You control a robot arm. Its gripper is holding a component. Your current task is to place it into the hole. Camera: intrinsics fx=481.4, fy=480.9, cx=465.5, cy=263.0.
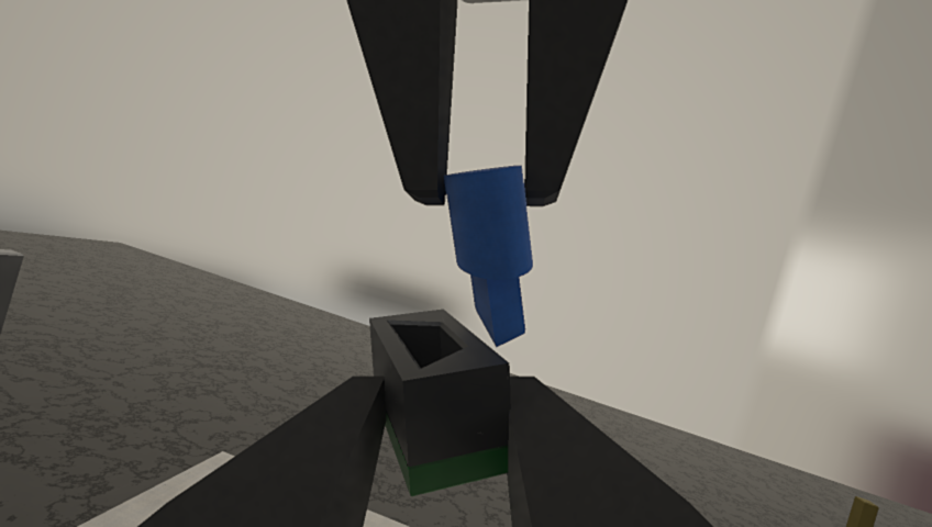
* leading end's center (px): (500, 324)
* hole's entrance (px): (427, 336)
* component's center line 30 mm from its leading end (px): (484, 203)
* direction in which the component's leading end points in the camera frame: [0.14, 0.97, 0.20]
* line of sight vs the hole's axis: 73°
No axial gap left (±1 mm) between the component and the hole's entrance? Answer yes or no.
yes
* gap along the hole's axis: 0.9 mm
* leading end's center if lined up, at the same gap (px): (427, 333)
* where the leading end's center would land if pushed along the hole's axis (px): (500, 328)
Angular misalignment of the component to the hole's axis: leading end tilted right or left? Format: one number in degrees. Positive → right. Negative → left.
6
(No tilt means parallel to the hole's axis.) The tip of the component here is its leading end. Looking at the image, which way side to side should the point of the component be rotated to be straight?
Left
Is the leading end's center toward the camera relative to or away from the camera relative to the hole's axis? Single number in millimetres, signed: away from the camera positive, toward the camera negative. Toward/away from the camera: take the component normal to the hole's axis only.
4.0
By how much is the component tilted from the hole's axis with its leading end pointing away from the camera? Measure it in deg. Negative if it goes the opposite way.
2
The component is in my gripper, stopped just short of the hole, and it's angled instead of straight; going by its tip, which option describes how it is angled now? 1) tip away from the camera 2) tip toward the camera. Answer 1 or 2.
1
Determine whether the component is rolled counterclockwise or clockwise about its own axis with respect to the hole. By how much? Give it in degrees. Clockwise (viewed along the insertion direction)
clockwise, 11°
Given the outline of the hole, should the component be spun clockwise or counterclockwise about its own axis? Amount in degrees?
counterclockwise, 11°
